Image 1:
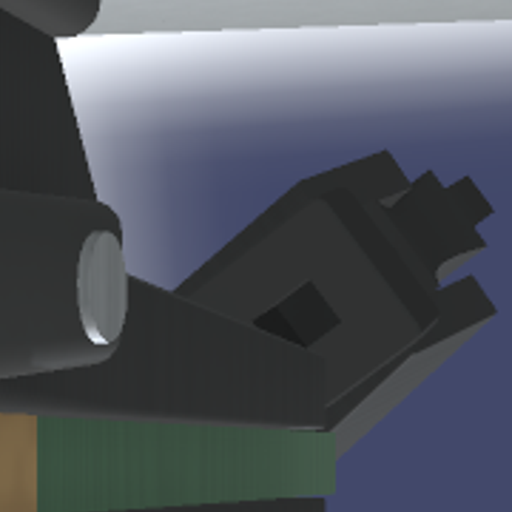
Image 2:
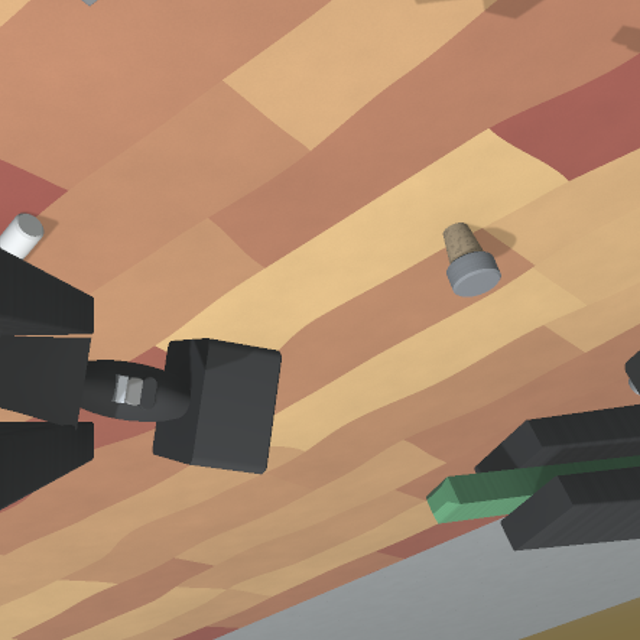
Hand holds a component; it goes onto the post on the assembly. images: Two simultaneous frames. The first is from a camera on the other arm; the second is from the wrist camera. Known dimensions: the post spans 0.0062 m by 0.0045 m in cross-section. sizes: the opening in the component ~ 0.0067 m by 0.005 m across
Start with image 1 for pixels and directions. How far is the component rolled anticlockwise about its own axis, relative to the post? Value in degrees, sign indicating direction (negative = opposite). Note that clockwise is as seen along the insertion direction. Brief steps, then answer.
Across its leading end, its midline runs from (243, 250) to (349, 391)
Matched to the post, that would run from (291, 233) to (301, 407)
So it's rolled about 35° clockwise
Answer: -35
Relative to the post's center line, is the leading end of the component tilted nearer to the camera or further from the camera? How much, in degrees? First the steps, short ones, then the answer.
Leading end at (296, 321)
50 mm back along its center line: (402, 249)
If it were straight, that would be at (404, 350)
The difference has a component of 14.9 px further from the camera
At about 8.53 px/mm, that's 14.9 / 8.53 = 1.7 mm
Its tail end leans asin(1.7 / 50) = 2° that way, so its leading end points nearer to the camera
Answer: nearer, 2°
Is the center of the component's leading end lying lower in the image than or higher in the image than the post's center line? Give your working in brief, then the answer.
Leading end at (296, 321), post at (298, 463)
Gap along the axis ≈ 30.4 mm
Pushed straight on, it lands at (196, 293)
Its miss has a component of 153.4 px toward the top of the picture
Scale that way ≈ 13.41 px/mm
Offset = 153.4 / 13.41 = 11.4 mm
Answer: higher
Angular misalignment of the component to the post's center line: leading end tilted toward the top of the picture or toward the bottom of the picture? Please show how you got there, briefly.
Leading end at (296, 321)
50 mm back along its center line: (402, 249)
If it were straight, that would be at (404, 350)
The difference has a component of 99.6 px toward the top of the picture
At about 8.7 px/mm, that's 99.6 / 8.7 = 11.4 mm
Its tail end leans asin(11.4 / 50) = 13° that way, so its leading end points toward the bottom of the picture
Answer: down
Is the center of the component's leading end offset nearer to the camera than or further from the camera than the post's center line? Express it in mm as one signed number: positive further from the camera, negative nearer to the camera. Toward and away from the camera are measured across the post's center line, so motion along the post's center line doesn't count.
9.7
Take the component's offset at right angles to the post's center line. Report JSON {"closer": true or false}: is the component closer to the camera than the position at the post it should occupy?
{"closer": false}
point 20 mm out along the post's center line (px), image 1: (356, 463)
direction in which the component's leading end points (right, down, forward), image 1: [-0.15, 0.15, -0.98]
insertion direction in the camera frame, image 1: [-0.15, -0.08, -0.99]
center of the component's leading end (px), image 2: (249, 409)
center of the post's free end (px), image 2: (436, 501)
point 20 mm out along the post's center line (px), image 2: (322, 515)
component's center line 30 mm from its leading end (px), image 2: (30, 376)
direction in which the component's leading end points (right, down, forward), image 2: [0.94, 0.18, 0.30]
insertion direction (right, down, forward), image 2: [0.90, 0.00, 0.45]
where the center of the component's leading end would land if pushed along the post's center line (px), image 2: (428, 398)
